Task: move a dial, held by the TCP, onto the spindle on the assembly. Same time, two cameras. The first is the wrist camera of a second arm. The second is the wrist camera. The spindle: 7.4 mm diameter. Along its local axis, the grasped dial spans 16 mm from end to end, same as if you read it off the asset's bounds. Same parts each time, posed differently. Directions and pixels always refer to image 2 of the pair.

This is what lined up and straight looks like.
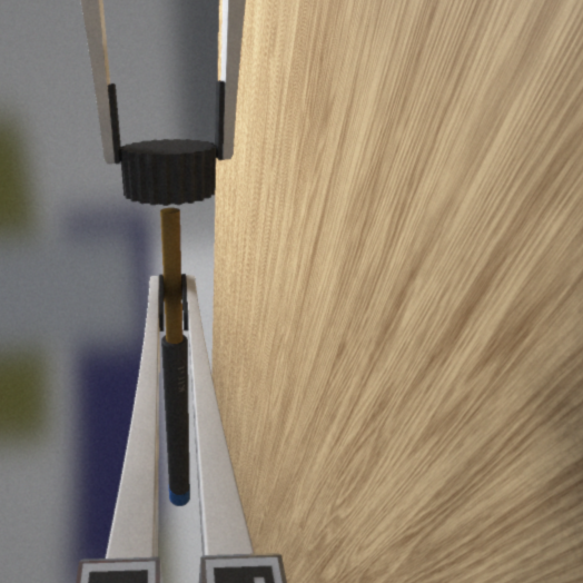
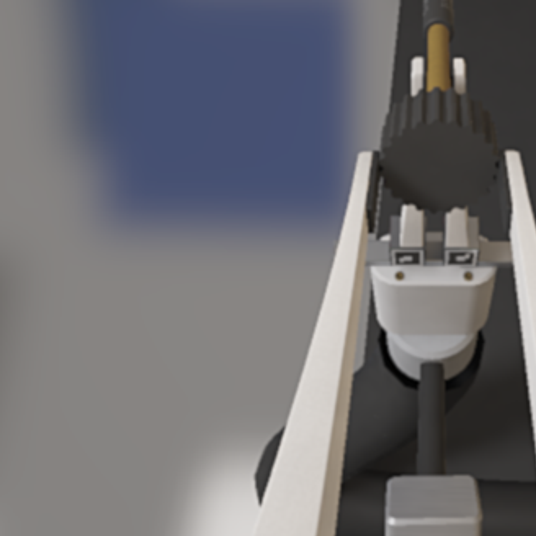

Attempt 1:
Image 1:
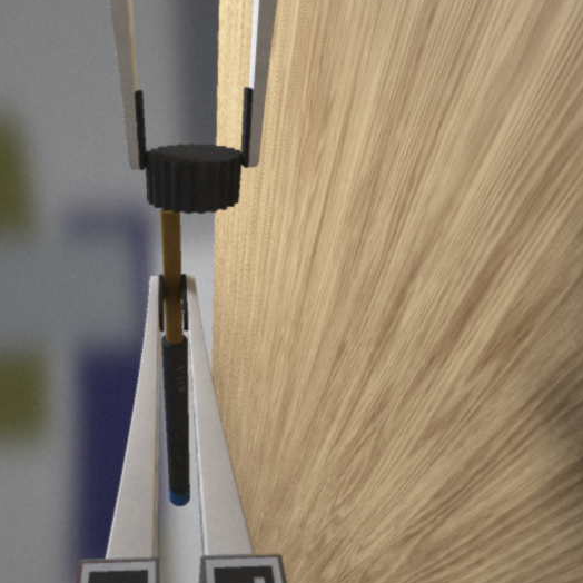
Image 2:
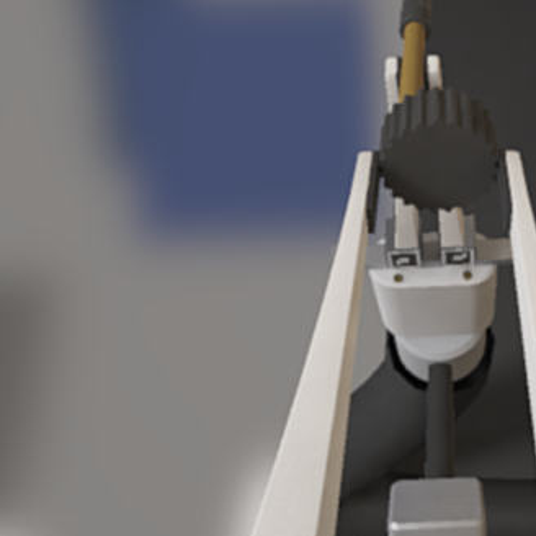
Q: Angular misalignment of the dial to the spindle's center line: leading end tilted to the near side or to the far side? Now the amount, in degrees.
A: 2 degrees to the near side
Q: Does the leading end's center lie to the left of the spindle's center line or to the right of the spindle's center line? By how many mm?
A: 9 mm right
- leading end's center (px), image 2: [438, 134]
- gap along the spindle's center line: 5 mm

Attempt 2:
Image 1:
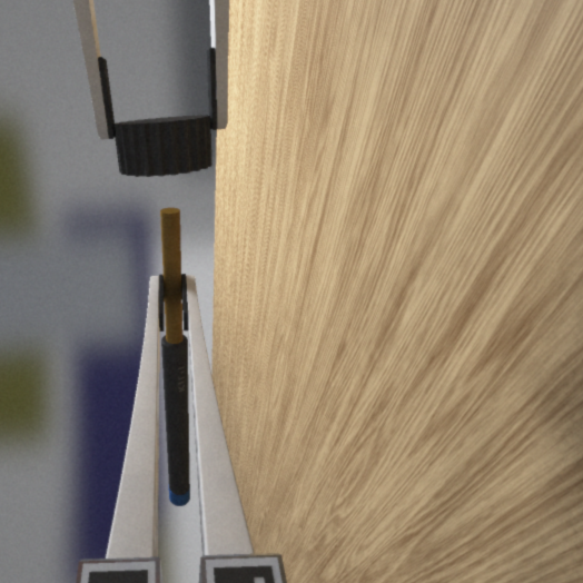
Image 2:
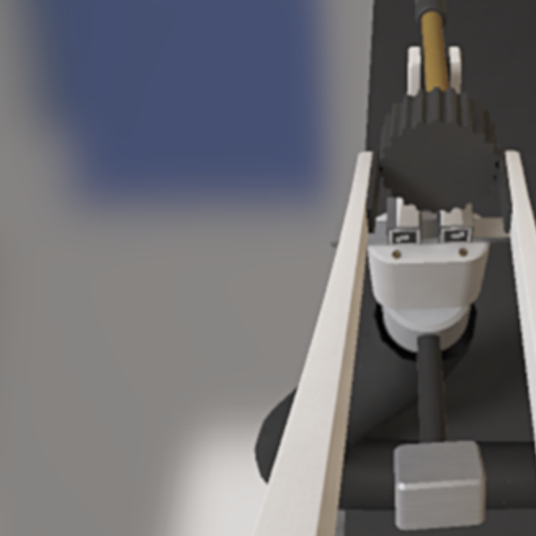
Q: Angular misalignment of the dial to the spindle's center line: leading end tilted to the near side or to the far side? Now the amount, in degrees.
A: 3 degrees to the far side
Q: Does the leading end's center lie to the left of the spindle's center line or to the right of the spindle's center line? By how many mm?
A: 1 mm left
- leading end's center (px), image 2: [438, 135]
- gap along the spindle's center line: 15 mm

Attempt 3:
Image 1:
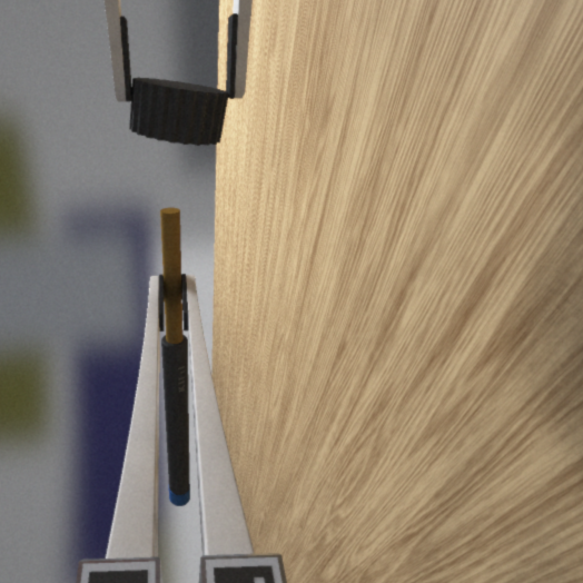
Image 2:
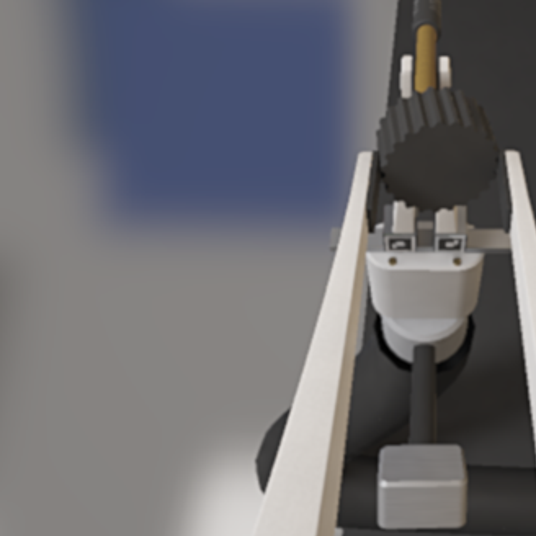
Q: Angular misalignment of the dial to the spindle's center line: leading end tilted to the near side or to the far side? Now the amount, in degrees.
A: 2 degrees to the near side
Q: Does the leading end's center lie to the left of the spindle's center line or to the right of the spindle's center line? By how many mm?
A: 3 mm right
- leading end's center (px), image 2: [432, 134]
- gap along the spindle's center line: 25 mm
